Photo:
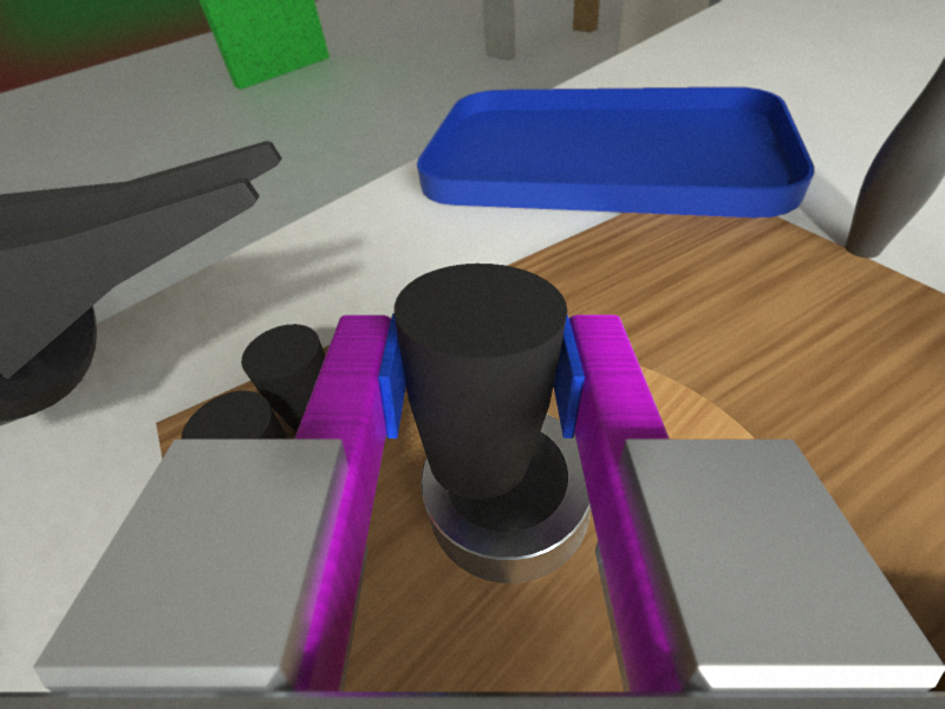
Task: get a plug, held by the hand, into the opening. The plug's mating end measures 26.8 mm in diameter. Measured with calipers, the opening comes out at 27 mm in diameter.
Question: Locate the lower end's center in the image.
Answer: (478, 457)
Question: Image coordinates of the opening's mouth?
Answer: (506, 472)
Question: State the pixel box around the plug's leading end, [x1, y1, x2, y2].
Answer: [429, 421, 528, 498]
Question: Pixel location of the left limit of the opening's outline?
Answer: (445, 479)
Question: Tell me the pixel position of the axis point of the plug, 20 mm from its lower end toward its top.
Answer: (479, 387)
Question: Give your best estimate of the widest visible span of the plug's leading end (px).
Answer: 99
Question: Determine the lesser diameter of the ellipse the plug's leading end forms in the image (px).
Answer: 77
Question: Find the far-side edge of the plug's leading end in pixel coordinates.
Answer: (474, 421)
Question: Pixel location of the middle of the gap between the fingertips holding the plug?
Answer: (479, 342)
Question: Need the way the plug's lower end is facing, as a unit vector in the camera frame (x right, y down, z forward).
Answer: [0.00, 0.79, 0.62]
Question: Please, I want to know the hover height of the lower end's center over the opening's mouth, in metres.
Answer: 0.0065
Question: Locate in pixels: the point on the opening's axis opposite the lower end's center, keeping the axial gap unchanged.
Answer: (504, 456)
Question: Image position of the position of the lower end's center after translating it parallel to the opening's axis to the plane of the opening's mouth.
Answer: (481, 473)
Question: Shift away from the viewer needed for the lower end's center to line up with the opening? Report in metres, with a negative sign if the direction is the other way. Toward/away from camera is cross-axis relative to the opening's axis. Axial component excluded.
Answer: -0.0007
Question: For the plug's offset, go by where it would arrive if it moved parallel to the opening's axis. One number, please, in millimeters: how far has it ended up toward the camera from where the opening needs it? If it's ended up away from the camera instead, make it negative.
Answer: -0.7 mm
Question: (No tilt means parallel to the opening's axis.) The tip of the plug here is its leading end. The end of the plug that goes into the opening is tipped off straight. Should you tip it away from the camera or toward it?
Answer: away
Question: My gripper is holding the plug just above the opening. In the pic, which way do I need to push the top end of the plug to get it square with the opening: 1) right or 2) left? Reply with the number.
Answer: 2
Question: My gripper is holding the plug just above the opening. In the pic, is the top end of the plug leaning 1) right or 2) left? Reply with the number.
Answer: 1
